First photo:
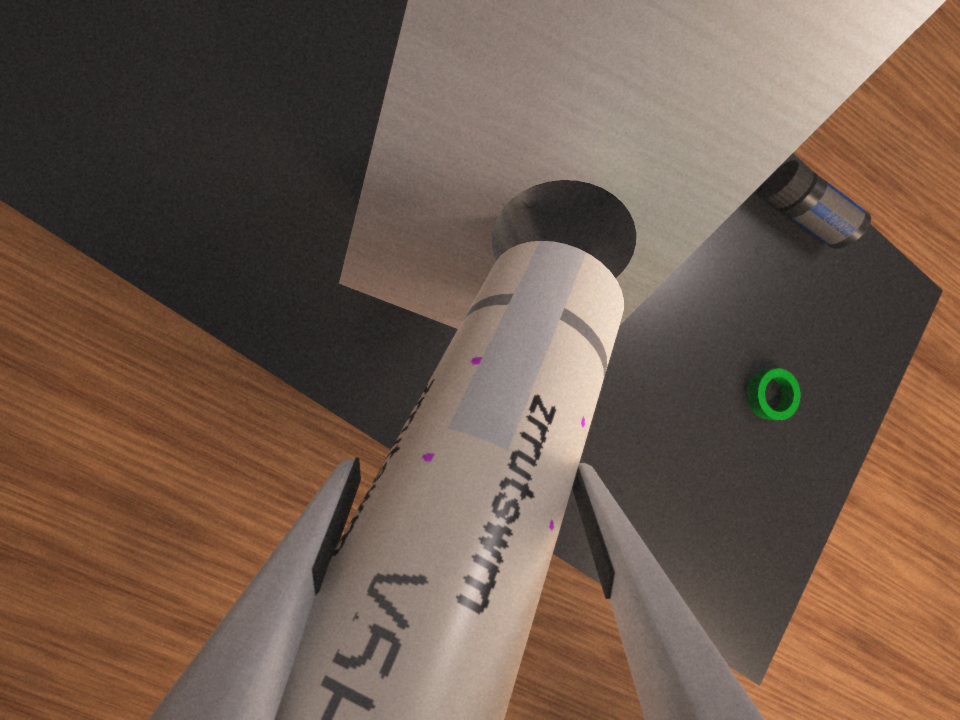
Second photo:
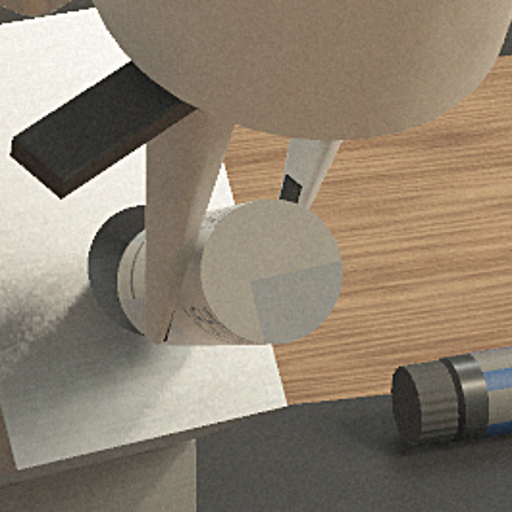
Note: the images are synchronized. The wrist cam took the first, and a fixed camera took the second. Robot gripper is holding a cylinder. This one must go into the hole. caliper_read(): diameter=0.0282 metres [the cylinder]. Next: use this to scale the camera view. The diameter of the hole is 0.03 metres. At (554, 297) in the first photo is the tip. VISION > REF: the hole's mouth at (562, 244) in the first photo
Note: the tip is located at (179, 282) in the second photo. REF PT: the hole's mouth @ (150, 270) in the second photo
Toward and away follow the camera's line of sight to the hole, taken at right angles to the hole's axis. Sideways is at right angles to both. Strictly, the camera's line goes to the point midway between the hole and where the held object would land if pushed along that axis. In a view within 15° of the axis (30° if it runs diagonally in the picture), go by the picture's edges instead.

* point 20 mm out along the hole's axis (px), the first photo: (558, 311)
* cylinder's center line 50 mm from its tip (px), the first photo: (458, 524)
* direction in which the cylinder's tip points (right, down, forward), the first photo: [0.37, -0.74, 0.57]
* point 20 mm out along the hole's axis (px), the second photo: (184, 253)
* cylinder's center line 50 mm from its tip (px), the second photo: (231, 276)
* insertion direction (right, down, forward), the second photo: [-0.36, 0.16, 0.92]
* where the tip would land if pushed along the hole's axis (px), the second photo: (162, 291)
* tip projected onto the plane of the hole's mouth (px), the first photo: (556, 264)

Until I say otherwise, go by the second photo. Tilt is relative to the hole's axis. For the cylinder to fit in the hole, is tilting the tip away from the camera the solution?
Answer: No

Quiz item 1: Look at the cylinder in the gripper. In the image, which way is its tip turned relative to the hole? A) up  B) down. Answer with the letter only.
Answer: A

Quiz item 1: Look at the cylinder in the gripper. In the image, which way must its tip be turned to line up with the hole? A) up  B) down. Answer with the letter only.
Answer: B

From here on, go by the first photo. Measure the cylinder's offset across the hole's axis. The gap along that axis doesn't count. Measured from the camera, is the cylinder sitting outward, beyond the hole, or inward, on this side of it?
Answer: Outward

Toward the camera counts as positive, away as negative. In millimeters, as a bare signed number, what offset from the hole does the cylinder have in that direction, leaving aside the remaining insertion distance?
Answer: -5
